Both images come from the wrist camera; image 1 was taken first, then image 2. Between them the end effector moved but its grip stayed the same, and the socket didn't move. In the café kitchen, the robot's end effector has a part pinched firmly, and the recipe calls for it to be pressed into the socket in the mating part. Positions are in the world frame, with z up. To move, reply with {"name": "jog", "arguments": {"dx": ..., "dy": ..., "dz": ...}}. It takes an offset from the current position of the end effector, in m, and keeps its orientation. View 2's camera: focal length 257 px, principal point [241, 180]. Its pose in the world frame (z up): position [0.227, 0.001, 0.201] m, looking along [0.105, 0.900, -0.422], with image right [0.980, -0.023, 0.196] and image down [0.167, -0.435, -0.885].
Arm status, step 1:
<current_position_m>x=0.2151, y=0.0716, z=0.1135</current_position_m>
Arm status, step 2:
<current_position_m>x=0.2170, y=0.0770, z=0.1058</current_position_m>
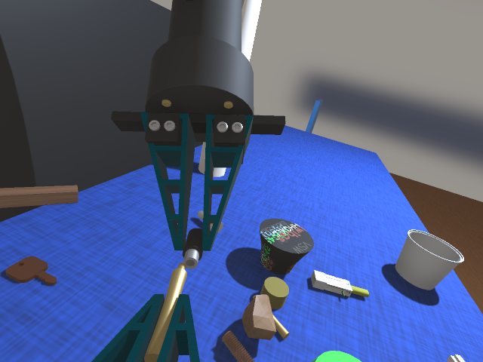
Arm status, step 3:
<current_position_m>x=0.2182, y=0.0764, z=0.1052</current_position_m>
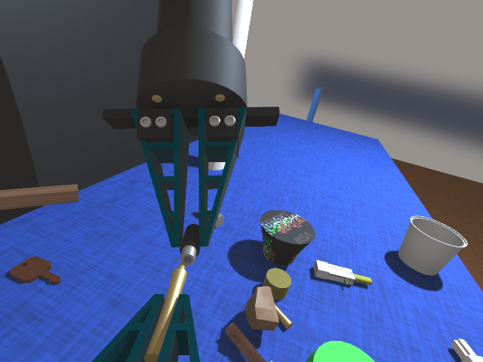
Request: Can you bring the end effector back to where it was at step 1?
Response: {"name": "jog", "arguments": {"dx": -0.0031, "dy": -0.0048, "dz": 0.0083}}
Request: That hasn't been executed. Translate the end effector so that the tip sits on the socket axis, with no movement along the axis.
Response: {"name": "jog", "arguments": {"dx": 0.0021, "dy": 0.0001, "dz": 0.0032}}
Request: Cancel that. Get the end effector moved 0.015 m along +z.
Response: {"name": "jog", "arguments": {"dx": 0.0000, "dy": 0.0000, "dz": 0.0150}}
